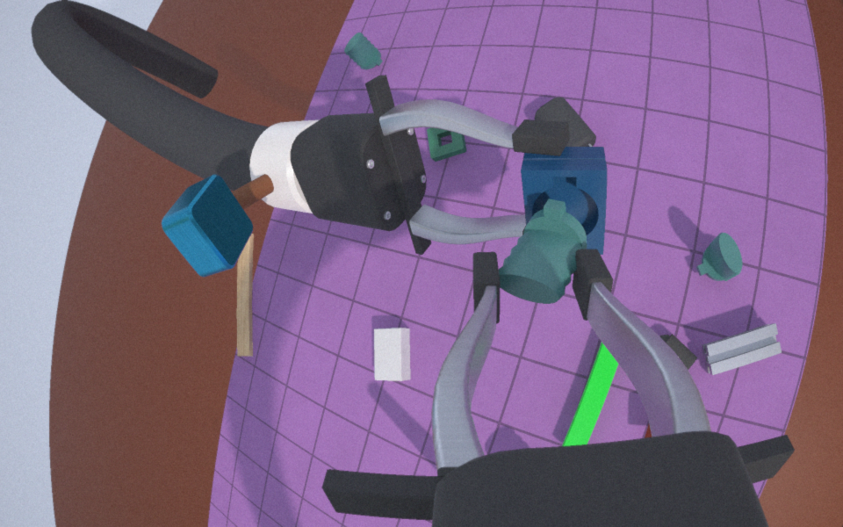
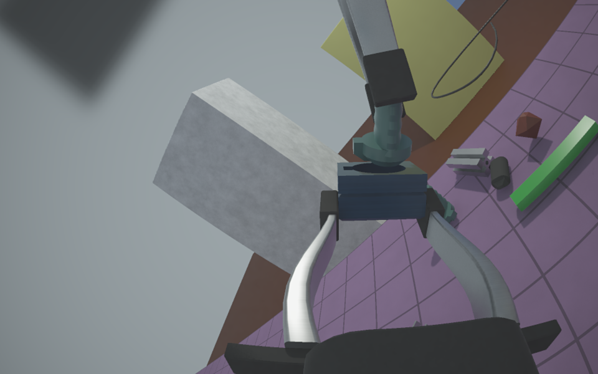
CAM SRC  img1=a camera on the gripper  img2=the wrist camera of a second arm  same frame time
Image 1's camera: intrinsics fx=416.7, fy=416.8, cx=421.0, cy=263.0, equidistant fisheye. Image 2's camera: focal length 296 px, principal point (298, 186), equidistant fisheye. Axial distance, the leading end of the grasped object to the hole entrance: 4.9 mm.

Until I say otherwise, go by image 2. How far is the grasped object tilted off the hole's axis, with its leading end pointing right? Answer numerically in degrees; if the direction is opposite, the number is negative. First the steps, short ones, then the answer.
Leading end at (385, 159)
20 mm back along its center line: (387, 123)
If it were straight, that would be at (385, 121)
The difference has a component of 2.0 px right
At about 1.92 px/mm, that's 2.0 / 1.92 = 1.0 mm
Its back end leans asin(1.0 / 20) = 3° that way, so its leading end points left
Final answer: -3
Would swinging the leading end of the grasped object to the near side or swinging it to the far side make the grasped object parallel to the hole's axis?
Near side
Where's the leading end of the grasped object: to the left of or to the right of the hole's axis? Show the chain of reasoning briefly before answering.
Leading end at (385, 159), hole at (378, 167)
Gap along the axis ≈ 4.9 mm
Pushed straight in, it lands at (385, 168)
Its miss has a component of 7.1 px right
Scale that way ≈ 1.84 px/mm
Offset = 7.1 / 1.84 = 3.9 mm
Final answer: Right
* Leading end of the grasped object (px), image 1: (561, 228)
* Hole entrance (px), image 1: (565, 214)
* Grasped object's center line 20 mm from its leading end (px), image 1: (544, 256)
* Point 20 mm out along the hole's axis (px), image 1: (563, 243)
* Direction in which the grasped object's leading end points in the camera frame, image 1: [0.55, -0.63, 0.55]
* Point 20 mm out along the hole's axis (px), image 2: (378, 130)
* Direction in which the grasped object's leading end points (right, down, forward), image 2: [0.08, 0.85, 0.52]
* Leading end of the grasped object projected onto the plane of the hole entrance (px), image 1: (561, 221)
